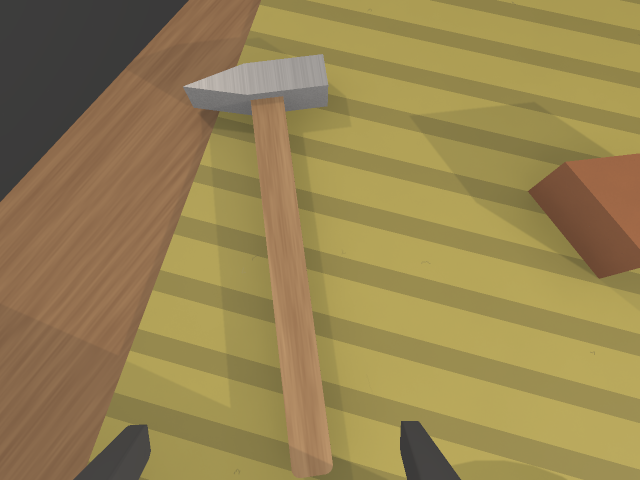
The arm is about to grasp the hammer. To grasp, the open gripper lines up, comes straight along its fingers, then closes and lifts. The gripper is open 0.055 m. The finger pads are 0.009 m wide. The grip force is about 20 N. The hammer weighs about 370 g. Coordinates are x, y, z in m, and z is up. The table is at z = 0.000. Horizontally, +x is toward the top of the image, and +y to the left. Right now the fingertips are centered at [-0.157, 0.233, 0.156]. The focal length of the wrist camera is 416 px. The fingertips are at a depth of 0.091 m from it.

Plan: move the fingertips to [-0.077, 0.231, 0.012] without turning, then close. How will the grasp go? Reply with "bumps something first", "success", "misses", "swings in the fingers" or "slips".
swings in the fingers
